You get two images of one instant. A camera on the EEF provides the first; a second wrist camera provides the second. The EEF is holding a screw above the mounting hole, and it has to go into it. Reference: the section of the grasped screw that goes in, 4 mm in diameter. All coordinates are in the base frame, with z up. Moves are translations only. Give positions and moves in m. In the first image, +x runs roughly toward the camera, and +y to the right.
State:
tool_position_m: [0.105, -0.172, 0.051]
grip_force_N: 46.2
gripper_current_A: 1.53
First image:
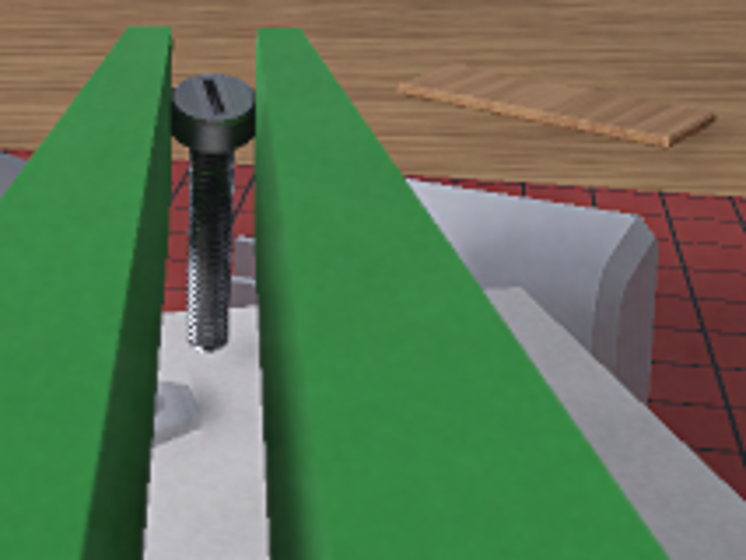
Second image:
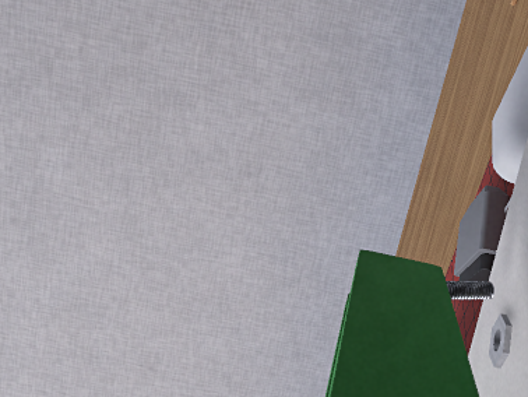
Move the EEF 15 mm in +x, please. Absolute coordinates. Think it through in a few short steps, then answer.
Now at [0.105, -0.172, 0.051]
Move by [0.015, 0.000, 0.000]
x: 0.105 + 0.015 = 0.120
y: -0.172 + 0.000 = -0.172
z: 0.051 + 0.000 = 0.051
Answer: [0.120, -0.172, 0.051]
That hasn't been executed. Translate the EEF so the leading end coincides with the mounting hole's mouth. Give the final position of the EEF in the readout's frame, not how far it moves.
[0.115, -0.177, 0.049]
